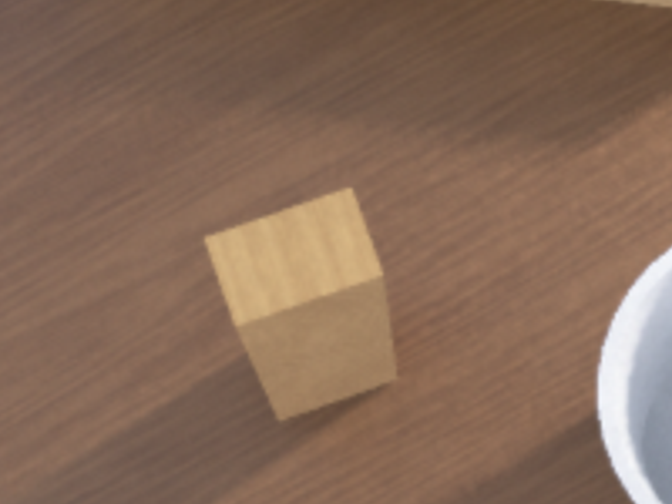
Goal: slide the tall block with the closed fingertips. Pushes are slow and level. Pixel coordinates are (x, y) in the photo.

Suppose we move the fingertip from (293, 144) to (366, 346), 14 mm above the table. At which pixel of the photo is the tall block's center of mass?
(311, 316)

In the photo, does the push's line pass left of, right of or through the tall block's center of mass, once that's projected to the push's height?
Right of it

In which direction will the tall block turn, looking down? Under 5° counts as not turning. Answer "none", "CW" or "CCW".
CW
